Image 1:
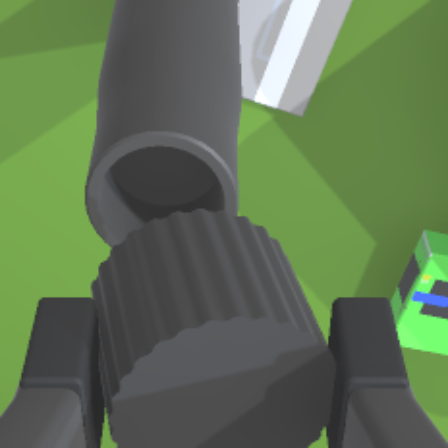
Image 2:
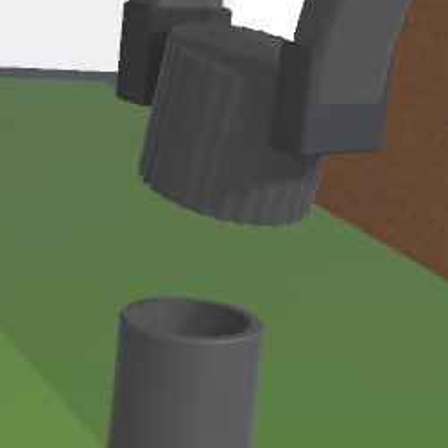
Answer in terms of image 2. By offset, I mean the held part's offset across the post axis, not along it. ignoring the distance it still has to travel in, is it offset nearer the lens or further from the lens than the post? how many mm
nearer the lens, 4.9 mm
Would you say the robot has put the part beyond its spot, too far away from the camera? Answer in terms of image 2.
No
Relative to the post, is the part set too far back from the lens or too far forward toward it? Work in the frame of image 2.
Too far forward toward the lens, 4.9 mm.
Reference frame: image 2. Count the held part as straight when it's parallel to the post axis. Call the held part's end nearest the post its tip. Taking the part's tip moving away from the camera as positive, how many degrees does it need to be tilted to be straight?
-8°
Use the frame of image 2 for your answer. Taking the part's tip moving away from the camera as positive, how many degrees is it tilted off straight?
8°
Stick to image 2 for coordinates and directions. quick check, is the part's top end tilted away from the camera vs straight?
no
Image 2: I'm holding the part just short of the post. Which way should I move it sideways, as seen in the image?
Left.
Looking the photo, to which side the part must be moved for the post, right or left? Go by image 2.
Left
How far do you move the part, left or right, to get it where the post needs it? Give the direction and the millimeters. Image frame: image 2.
3.7 mm left
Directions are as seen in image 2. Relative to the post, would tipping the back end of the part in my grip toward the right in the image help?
No
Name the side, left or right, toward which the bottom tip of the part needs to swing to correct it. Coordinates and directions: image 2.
right
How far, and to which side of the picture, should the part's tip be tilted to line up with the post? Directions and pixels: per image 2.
8° to the right
